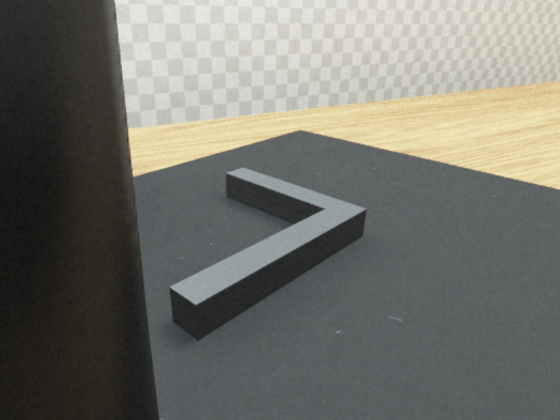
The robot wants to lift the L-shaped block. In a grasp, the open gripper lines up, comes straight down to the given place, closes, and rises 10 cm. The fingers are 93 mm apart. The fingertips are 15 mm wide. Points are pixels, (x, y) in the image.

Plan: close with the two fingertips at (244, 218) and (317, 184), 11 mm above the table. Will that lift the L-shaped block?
Yes
